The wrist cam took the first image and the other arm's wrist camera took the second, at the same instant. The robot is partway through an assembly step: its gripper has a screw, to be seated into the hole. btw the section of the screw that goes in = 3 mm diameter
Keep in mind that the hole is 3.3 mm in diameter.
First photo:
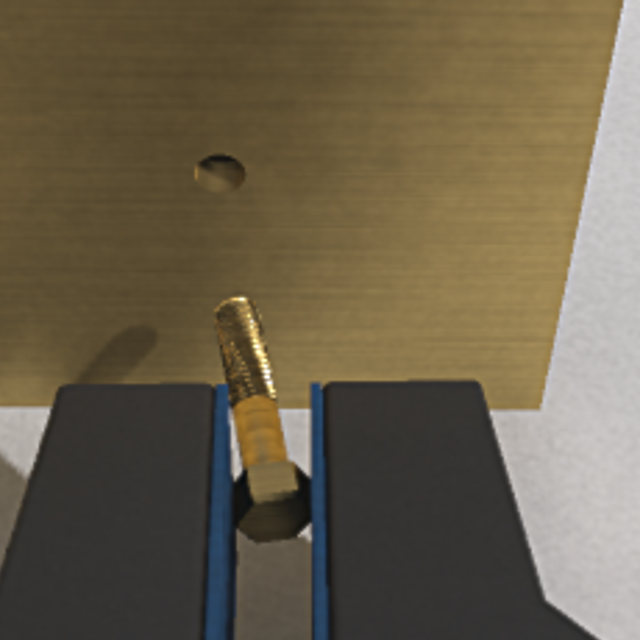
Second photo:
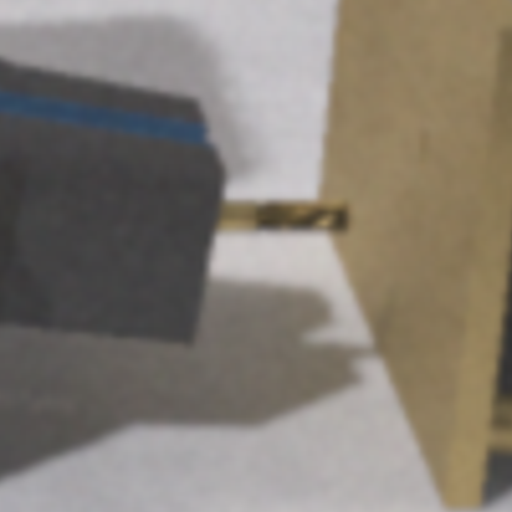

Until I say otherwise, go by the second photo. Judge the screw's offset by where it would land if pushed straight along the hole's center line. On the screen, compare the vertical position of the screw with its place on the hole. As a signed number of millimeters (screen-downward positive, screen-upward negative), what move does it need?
-6.2 mm
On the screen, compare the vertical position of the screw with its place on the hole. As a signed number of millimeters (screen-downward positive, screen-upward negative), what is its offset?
+6.2 mm
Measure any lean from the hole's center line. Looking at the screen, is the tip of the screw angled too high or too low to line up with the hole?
Too high
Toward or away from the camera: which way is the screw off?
Away from the camera
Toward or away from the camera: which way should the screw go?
Toward the camera
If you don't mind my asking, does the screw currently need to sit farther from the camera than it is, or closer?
closer
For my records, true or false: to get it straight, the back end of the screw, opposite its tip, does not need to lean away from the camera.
False
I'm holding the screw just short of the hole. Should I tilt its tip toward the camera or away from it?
Toward the camera.
